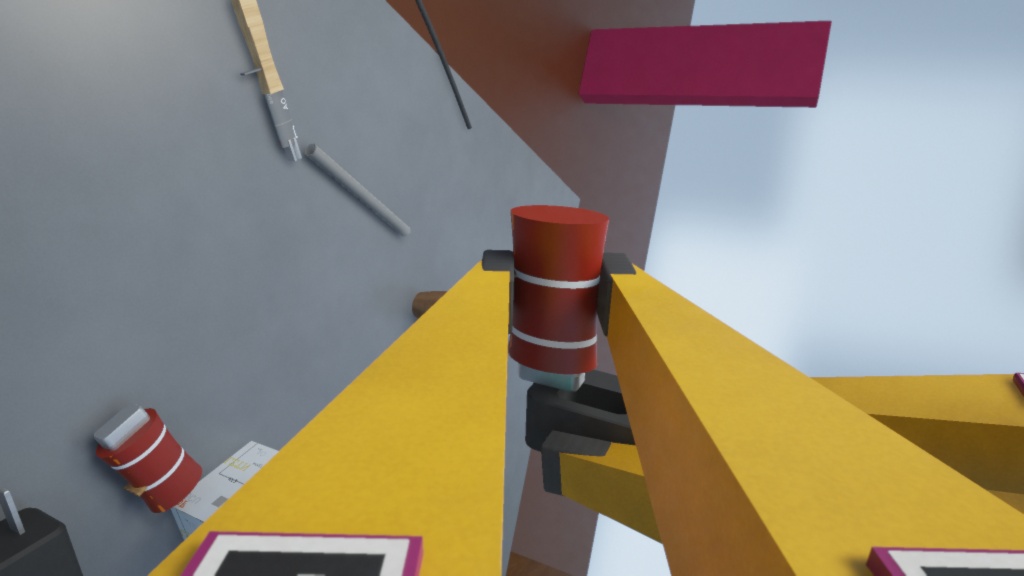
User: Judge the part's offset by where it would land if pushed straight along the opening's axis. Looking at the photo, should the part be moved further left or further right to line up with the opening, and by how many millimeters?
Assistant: Further right, 13 mm
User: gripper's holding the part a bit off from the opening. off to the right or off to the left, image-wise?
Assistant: to the left
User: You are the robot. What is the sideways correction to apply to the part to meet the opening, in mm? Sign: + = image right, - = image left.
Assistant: +13 mm
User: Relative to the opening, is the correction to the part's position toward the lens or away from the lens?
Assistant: Toward the lens
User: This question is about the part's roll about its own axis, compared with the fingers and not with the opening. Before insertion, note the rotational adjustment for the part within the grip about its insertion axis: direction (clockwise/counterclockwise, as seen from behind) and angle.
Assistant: Counterclockwise, 24.9°
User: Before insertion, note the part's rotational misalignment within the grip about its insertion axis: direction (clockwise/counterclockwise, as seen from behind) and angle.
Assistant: Clockwise, 24.9°
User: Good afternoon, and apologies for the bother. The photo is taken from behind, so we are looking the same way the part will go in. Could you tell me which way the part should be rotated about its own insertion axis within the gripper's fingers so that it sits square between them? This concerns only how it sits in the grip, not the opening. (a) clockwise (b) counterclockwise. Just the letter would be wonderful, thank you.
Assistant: b
